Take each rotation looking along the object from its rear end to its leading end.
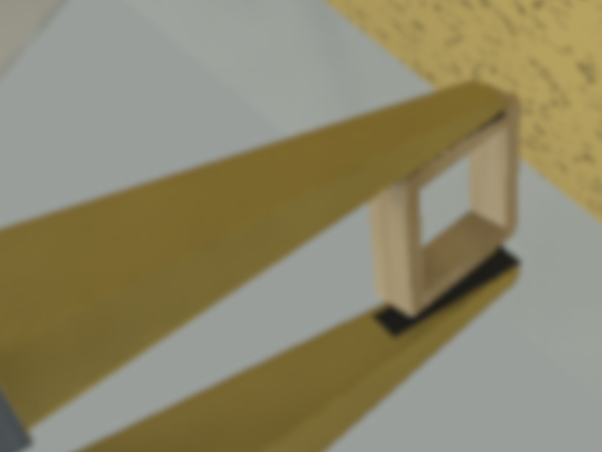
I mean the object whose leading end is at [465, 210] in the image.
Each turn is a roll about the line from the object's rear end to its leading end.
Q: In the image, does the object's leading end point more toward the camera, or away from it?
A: toward
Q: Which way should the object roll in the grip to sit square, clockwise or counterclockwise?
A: clockwise
